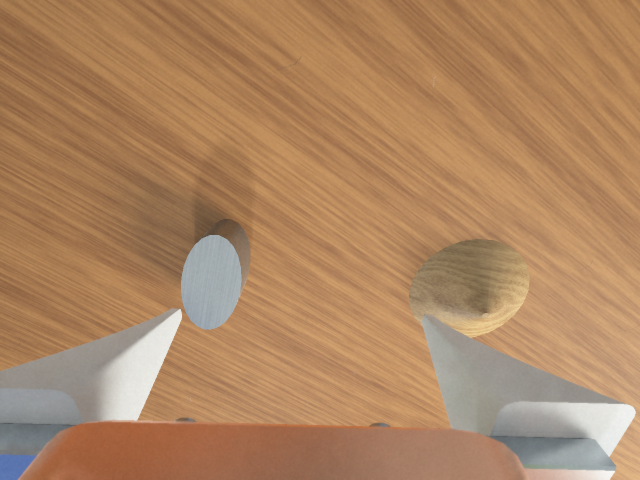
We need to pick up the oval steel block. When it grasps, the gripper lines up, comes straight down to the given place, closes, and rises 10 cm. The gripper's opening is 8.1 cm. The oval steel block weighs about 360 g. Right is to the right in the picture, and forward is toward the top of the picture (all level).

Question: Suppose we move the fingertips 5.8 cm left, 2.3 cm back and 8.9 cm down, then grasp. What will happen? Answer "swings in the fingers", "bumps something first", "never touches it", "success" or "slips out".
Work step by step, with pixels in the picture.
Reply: Open fingertips: [155, 254] and [284, 257]
Their height above the table: 0.9 cm
Way in: clear.
The fingers overlap it by 1.6 cm from their tips.
Width at the pads: 3.4 cm
Once gripped, the pads press on it about 10° from head-on.
Weight: about 360 g
Center of mass: [217, 274], 1.2 cm horizontally from the middle of where it's gripped
The pads can hold that.
Answer: success
